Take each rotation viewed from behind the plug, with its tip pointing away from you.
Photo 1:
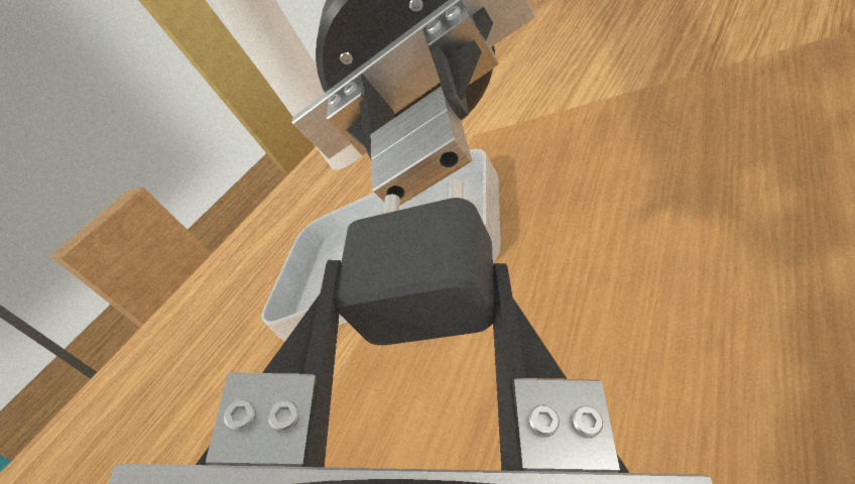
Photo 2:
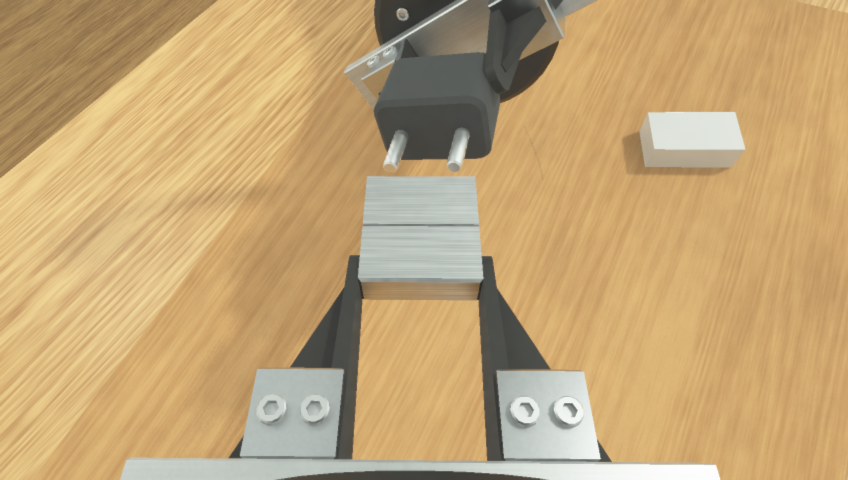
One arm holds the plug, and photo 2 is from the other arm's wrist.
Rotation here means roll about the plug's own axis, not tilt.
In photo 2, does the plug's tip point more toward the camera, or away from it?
Toward

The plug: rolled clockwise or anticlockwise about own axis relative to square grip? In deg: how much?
Anticlockwise, 23°
